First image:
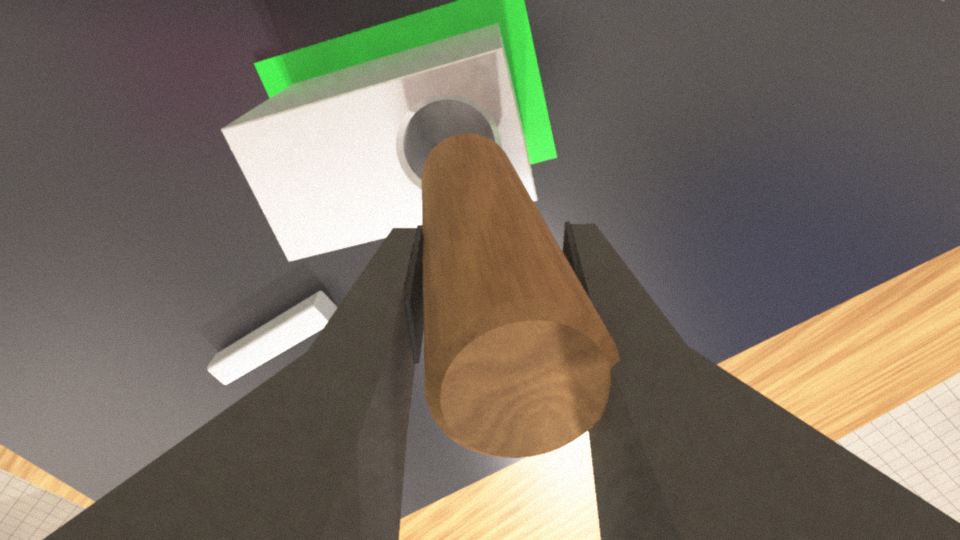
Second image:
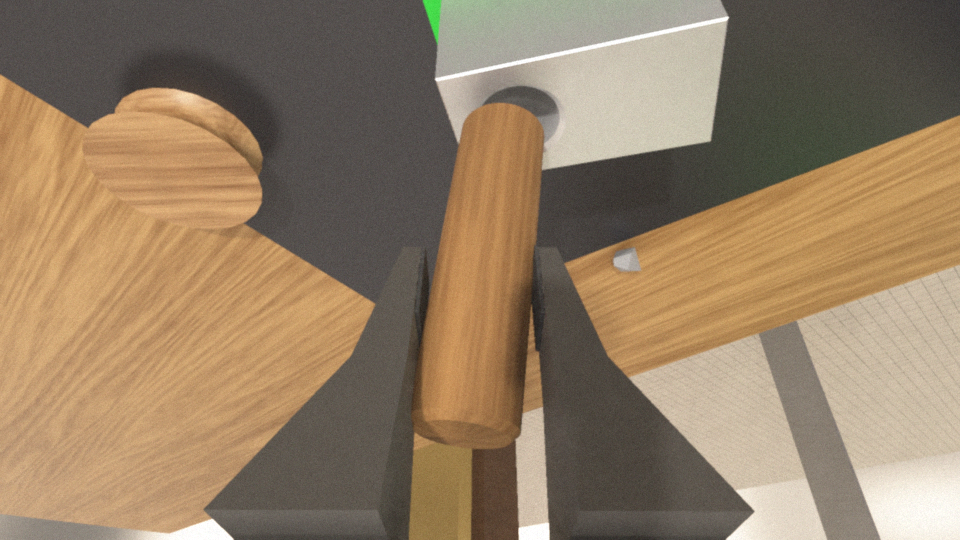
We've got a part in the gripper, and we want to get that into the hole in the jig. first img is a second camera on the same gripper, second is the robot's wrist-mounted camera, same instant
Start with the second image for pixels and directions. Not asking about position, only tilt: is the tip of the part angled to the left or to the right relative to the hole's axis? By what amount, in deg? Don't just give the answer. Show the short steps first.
Tip at [503, 131]
50 mm back along its center line: [486, 257]
If it were straight, that would be at [507, 253]
The difference has a component of 22.1 px to the left
At about 3.6 px/mm, that's 22.1 / 3.6 = 6.1 mm
Its tail end leans asin(6.1 / 50) = 7° that way, so its tip points to the right
Answer: Right, 7 degrees
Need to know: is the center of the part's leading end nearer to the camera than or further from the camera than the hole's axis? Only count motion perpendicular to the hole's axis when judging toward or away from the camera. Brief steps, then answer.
The second image: tip at [503, 131], hole at [518, 124]
The first image: tip at [467, 177], hole at [448, 148]
Let g be the gap along the axis, d the offset away from the second image's camera, and s the offset to the right in the second image
s ≈ -5.3 mm
In the second image it looks 1.7 mm out along the axis: 0.64 g + 0.77 d + 0.02 s = 1.7
In the first image it looks 7.0 mm out along the axis: 0.3 g - 0.89 d + 0.33 s = 7.0
Solving: g = 10.4 mm, d = -6.3 mm
Answer: Nearer
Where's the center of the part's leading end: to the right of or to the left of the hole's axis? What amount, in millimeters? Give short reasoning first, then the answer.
Tip at [503, 131], hole at [518, 124]
Gap along the axis ≈ 10.3 mm
Pushed straight in, it lands at [502, 111]
Its miss has a component of 15.3 px to the left
Scale that way ≈ 2.91 px/mm
Offset = 15.3 / 2.91 = 5.3 mm
Answer: Left, 5.3 mm
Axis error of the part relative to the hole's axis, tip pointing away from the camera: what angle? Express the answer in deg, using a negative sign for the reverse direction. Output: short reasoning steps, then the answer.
Tip at [503, 131]
50 mm back along its center line: [486, 257]
If it were straight, that would be at [507, 253]
The difference has a component of 4.9 px further from the camera
At about 2.15 px/mm, that's 4.9 / 2.15 = 2.3 mm
Its tail end leans asin(2.3 / 50) = 3° that way, so its tip points nearer to the camera
Answer: -3
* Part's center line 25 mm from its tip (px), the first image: [474, 205]
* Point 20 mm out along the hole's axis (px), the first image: [444, 170]
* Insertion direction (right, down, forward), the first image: [0.02, -0.50, 0.87]
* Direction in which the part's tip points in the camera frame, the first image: [-0.10, -0.44, 0.89]
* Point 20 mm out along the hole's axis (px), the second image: [521, 165]
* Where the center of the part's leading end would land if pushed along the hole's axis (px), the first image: [468, 166]
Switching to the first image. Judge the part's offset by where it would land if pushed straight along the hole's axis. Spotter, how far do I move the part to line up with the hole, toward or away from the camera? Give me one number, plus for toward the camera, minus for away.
+4.5 mm
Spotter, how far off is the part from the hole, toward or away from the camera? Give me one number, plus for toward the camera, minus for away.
-4.5 mm
